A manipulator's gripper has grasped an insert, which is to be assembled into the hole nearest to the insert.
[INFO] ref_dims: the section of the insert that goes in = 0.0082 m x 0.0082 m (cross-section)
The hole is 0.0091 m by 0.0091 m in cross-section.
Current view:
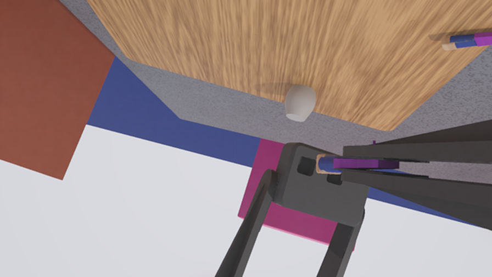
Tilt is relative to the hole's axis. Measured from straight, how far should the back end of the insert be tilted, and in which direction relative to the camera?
2.3°, away from the camera

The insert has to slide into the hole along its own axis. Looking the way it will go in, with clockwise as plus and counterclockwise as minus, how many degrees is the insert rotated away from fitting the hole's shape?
-12.8°

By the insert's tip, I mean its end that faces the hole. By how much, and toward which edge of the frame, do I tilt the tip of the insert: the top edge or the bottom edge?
2.4° toward the top edge

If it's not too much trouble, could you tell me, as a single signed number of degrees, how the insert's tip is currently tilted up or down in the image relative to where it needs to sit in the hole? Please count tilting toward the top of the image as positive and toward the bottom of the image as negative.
-2.4°

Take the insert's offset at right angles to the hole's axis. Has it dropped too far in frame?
No

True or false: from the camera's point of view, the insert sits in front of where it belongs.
True
